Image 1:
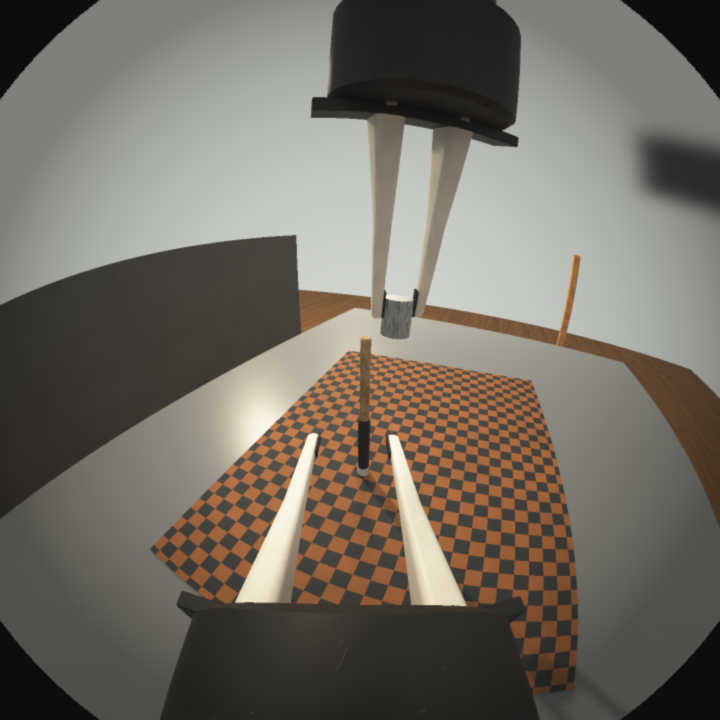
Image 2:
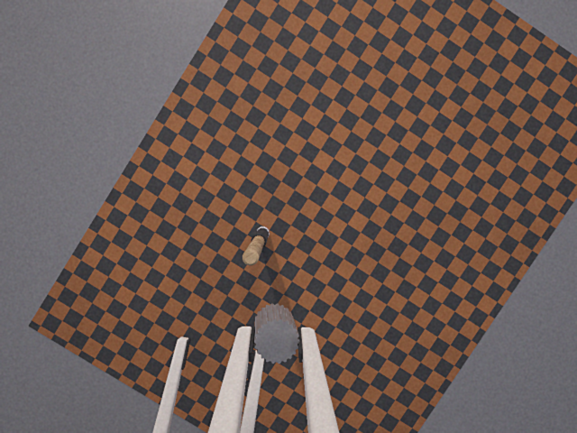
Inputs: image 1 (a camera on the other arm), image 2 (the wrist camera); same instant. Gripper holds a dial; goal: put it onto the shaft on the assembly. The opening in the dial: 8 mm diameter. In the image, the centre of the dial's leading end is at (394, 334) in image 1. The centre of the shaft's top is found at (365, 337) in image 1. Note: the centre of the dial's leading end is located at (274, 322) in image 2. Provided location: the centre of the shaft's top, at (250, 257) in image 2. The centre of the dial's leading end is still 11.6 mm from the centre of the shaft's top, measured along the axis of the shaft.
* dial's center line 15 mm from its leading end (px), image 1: (397, 310)
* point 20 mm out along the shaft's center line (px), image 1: (366, 309)
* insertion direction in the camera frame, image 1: [-0.01, 0.90, 0.43]
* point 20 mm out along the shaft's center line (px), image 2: (246, 265)
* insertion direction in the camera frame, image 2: [-0.02, -0.06, 1.00]
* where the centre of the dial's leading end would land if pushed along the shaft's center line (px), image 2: (274, 314)
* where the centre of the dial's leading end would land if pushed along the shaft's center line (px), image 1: (393, 352)

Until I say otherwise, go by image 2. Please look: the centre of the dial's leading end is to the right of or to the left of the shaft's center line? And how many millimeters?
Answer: right, 11.2 mm

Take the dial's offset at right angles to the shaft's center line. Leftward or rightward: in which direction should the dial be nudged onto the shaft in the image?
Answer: Leftward

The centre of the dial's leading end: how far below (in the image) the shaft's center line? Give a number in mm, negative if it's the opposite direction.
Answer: 27.1

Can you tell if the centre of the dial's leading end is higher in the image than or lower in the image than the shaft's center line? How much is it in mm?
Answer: lower, 27.1 mm

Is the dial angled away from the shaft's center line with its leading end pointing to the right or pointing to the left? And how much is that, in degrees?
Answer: left, 4°

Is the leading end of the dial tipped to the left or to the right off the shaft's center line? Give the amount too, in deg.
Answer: left, 4°

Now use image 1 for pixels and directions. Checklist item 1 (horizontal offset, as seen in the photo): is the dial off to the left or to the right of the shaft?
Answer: Right
